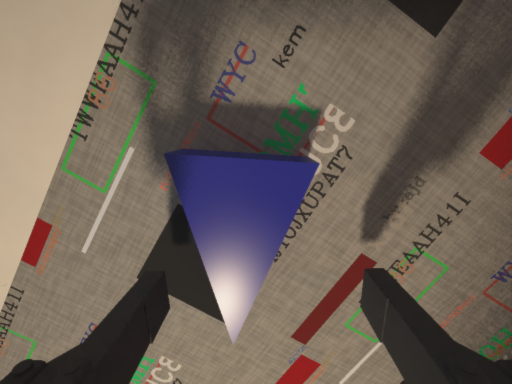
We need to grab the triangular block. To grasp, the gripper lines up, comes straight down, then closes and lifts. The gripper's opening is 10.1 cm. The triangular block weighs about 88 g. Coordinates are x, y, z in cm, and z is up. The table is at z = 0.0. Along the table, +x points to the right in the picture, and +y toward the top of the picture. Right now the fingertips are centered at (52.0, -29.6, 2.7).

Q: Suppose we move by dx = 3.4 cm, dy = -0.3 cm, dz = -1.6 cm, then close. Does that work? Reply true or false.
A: false

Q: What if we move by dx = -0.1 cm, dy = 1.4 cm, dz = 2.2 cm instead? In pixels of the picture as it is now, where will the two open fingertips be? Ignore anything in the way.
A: (142, 295) and (387, 293)
